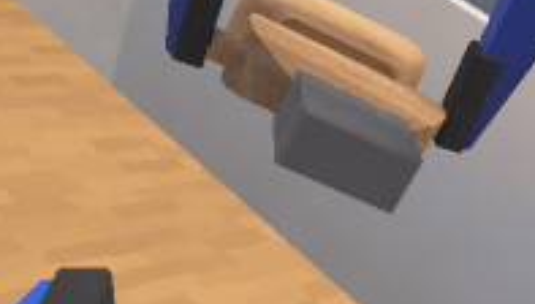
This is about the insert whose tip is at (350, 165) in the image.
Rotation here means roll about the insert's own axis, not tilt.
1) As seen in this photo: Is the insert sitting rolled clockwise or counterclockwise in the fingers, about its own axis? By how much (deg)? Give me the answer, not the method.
Clockwise, 7°
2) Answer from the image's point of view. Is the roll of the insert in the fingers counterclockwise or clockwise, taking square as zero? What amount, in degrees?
Clockwise, 7°
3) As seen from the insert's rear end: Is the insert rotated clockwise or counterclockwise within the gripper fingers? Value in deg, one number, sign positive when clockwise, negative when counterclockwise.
-7
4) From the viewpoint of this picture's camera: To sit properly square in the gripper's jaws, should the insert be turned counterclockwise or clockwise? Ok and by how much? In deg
Counterclockwise, 7°
